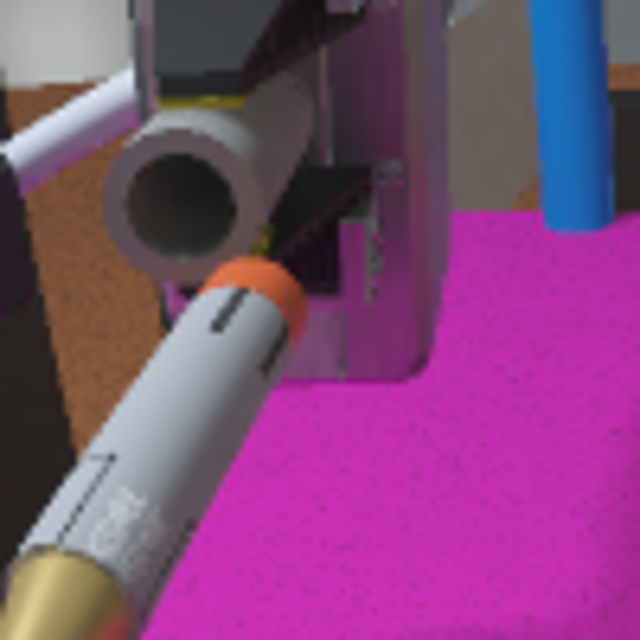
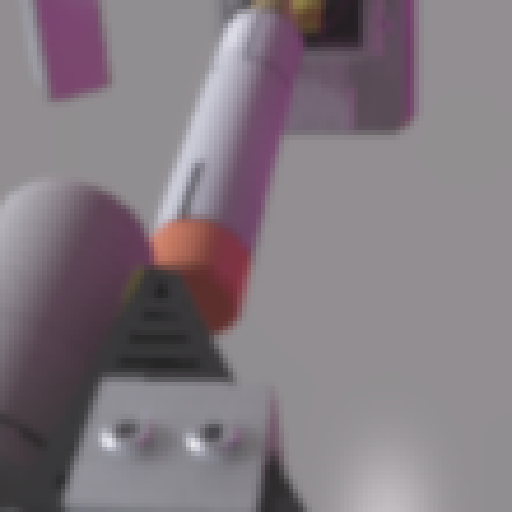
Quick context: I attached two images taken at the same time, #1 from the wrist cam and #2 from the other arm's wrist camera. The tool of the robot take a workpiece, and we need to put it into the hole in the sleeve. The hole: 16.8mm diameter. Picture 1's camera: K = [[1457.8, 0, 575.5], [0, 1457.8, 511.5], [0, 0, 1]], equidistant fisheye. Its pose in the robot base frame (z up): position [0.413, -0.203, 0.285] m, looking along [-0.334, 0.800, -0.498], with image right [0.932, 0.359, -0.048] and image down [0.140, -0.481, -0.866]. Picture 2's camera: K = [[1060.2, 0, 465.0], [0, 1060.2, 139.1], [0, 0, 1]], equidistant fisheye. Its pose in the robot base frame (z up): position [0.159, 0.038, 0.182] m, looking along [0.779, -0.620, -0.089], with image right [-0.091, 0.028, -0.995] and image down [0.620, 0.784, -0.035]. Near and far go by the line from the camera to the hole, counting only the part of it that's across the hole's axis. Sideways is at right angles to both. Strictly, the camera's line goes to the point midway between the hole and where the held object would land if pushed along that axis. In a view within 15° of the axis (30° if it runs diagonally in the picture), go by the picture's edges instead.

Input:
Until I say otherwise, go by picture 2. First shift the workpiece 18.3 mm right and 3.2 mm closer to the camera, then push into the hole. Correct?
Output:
No. That move goes the wrong way. Swing the workpiece's rear end 6° farther from the camera, pivoting on its leading end. Move the workpiece 18.3 mm left and 3.2 mm closer to the camera. Then slide it straight in.
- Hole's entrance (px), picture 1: [180, 208]
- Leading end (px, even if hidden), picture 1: [257, 306]
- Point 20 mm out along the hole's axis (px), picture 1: [145, 258]
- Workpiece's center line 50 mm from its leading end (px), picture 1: [145, 484]
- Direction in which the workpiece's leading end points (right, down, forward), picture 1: [0.09, -0.54, 0.83]
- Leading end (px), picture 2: [187, 305]
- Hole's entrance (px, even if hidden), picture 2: [73, 251]
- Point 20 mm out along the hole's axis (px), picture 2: [107, 176]
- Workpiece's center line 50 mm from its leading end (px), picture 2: [242, 113]
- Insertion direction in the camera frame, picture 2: [0.04, 0.50, -0.87]
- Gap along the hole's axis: 1.4 mm
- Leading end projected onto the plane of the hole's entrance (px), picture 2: [185, 311]
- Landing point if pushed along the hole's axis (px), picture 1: [258, 302]

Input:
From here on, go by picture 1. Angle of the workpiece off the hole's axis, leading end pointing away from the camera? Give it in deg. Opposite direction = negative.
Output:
-5

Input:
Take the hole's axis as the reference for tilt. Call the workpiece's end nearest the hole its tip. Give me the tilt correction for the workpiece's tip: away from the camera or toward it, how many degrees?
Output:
Away from the camera, 5°
